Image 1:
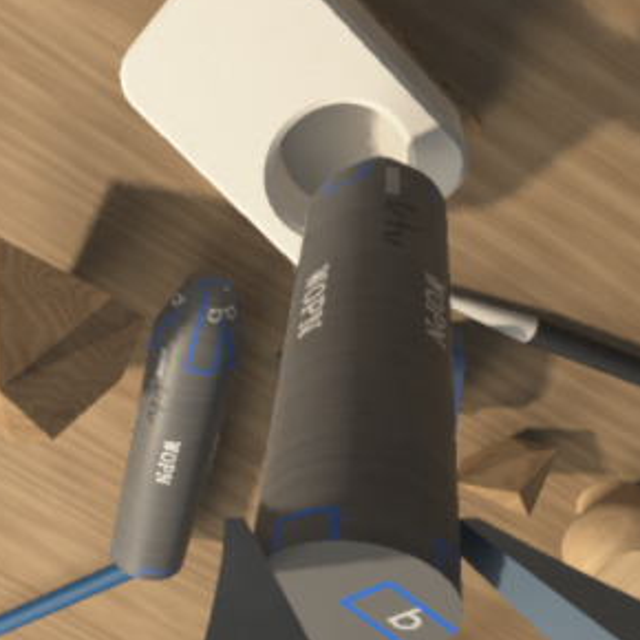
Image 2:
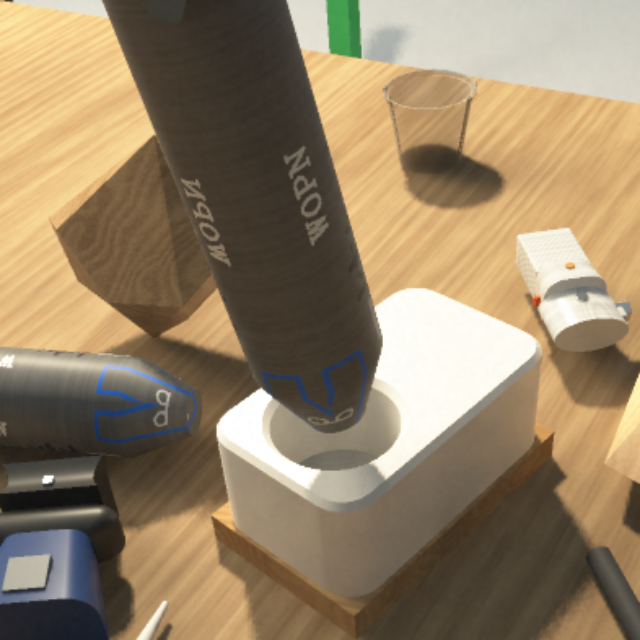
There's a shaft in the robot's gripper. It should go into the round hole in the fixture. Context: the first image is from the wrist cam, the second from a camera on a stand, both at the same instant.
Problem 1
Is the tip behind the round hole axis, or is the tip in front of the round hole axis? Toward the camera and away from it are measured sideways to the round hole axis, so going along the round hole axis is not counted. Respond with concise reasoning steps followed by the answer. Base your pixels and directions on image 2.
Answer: Image 2: tip at [337, 412], round hole at [334, 418]
Image 1: tip at [377, 183], round hole at [337, 173]
Let g be the gap along the axis, d the offset away from image 2's camera, and s the offset to the right in image 2
s ≈ 0.7 mm
In image 2 it looks 1.4 mm out along the axis: 0.75 g + 0.67 d = 1.4
In image 1 it looks 9.9 mm across the axis (right is positive): -1.0 d - 0.09 s = 9.9
Solving: g = 10.8 mm, d = -10.0 mm
=> In front
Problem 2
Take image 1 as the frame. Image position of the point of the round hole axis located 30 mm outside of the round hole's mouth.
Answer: [331, 213]
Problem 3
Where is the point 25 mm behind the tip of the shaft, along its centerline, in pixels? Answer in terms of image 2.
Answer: [310, 334]
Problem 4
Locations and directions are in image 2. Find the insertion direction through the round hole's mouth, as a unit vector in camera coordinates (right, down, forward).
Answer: [0.09, 0.74, 0.66]
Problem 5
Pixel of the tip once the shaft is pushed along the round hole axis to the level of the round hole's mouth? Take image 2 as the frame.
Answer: [339, 444]
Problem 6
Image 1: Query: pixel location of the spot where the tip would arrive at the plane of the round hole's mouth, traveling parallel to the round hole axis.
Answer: [377, 169]
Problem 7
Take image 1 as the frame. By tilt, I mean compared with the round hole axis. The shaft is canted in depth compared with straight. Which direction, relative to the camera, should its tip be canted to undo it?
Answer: Away from the camera
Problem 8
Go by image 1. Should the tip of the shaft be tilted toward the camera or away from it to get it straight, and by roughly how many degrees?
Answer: Away from the camera, 11°
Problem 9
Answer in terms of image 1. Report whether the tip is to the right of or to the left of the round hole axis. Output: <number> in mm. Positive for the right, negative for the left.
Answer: +10.0
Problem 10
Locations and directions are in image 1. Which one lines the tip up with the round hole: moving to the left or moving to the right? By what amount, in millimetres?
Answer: 10.0 mm left
